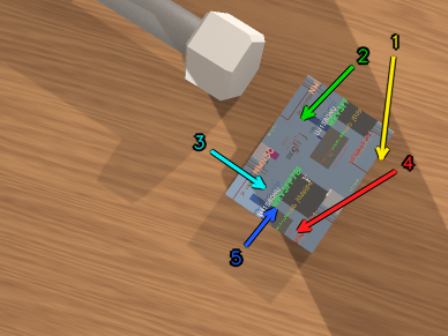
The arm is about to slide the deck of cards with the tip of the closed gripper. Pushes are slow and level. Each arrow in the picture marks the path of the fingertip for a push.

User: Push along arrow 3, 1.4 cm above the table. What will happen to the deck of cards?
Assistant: It slides, and turns counterclockwise by about 20° (seen from above).
